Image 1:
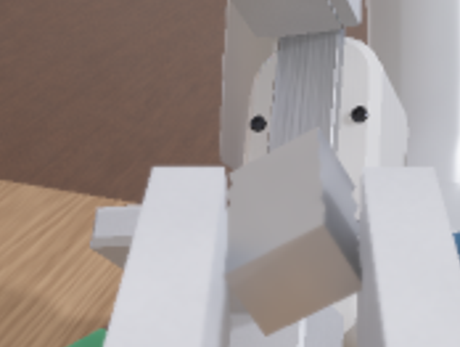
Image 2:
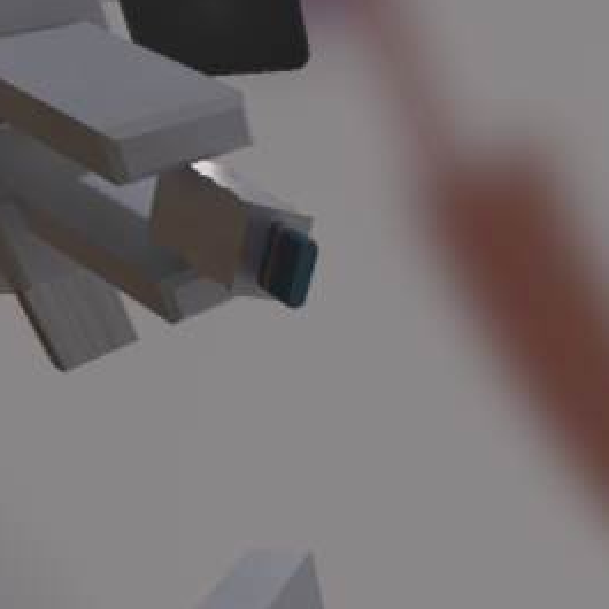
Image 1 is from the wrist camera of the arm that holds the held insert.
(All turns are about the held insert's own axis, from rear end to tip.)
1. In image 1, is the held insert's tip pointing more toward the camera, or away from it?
away

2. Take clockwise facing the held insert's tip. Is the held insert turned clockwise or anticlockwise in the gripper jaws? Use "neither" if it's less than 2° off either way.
clockwise

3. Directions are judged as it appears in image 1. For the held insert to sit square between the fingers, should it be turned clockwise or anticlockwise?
clockwise
